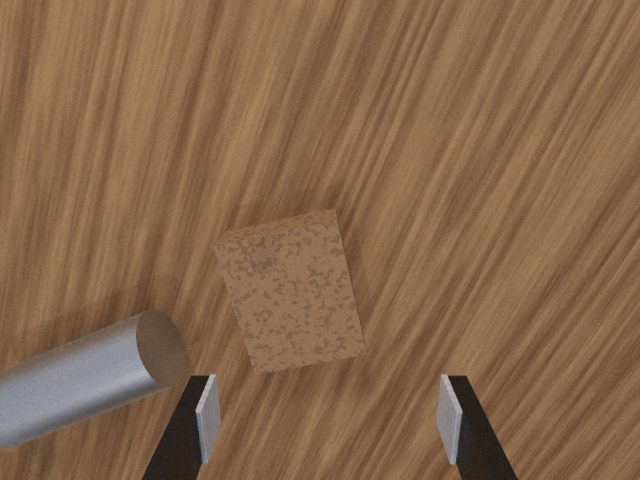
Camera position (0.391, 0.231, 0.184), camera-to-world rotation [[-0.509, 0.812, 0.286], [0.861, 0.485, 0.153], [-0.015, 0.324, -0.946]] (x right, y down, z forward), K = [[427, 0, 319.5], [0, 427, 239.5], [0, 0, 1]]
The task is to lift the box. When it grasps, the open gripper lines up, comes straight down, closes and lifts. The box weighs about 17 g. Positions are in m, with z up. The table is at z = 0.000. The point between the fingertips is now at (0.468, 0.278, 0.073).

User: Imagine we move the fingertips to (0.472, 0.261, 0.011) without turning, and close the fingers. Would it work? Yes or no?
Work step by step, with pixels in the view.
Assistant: Open fingertips: (215, 295) and (368, 295)
Their height above the table: 0.011 m
Way in: clear.
The fingers overlap it by 0.010 m from their tips.
Width at the pads: 0.055 m
Once gripped, the pads press on it about 10° from head-on.
Weight: about 17 g
Center of mass: (295, 292), 0.001 m horizontally from the middle of where it's gripped
The pads can hold that.
Answer: Yes
